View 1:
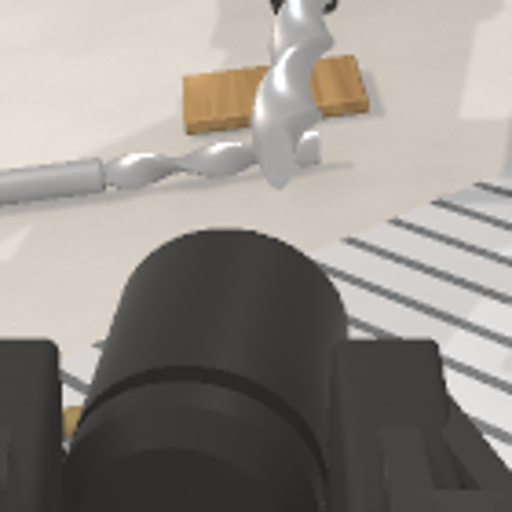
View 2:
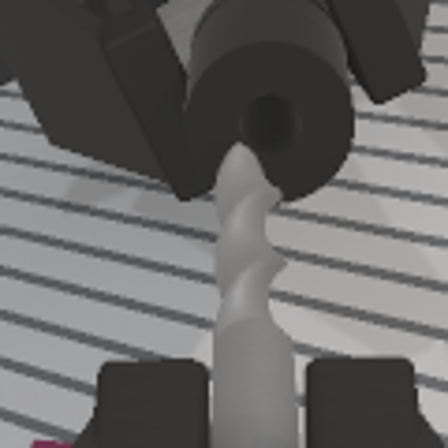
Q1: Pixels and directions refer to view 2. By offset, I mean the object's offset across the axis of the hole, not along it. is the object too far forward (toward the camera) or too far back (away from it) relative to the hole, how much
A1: too far forward, 3.1 mm
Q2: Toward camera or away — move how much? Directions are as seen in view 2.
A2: 3.1 mm away from the camera.
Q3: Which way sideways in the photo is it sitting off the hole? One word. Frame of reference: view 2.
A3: left
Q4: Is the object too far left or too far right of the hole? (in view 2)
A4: left
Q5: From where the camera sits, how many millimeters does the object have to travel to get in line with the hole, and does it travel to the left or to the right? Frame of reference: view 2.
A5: 2.3 mm, to the right
